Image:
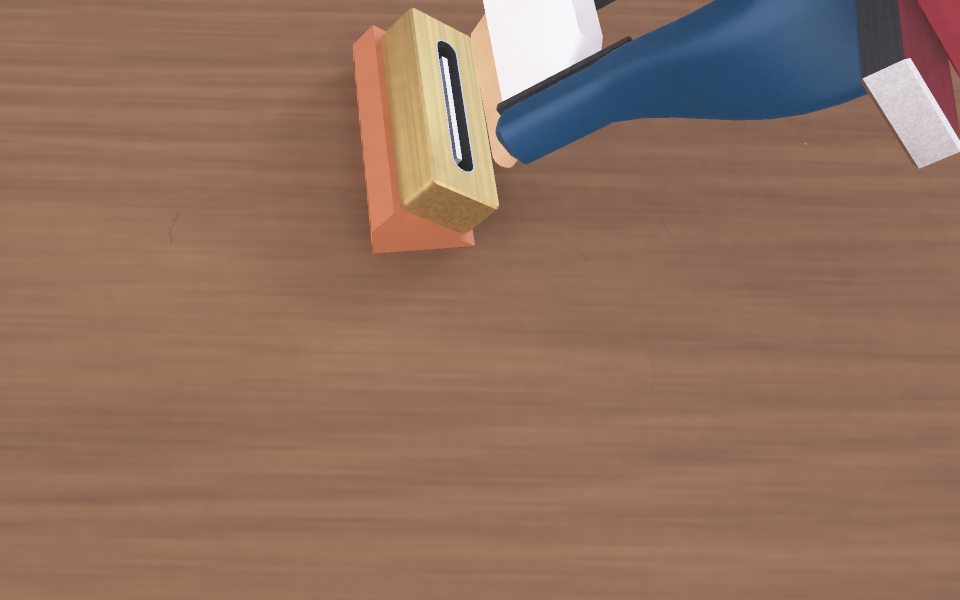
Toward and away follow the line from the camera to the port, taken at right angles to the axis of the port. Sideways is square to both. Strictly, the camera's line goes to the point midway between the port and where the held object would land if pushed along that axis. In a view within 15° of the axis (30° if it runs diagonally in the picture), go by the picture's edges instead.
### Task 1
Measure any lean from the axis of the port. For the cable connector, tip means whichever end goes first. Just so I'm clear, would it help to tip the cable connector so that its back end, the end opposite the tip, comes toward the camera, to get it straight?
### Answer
No
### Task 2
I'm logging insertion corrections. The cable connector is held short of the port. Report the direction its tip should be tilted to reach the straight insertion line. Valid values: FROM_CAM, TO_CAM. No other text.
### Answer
TO_CAM
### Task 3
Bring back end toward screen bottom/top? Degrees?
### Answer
Toward screen bottom, 10°
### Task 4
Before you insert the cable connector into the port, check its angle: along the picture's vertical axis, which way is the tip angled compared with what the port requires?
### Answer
Down
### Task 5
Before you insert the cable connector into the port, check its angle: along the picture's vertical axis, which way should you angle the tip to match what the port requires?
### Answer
Up
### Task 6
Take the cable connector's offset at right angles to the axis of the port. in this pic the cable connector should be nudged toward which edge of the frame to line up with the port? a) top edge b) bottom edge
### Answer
a
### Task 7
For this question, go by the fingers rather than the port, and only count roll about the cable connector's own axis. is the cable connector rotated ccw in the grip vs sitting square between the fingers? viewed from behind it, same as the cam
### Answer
yes
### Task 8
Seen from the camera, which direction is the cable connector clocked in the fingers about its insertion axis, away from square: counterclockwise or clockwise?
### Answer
counterclockwise
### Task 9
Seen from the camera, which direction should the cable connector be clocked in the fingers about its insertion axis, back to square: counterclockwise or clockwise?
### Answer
clockwise
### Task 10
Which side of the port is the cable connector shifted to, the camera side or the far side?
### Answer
The camera side, 13 mm.
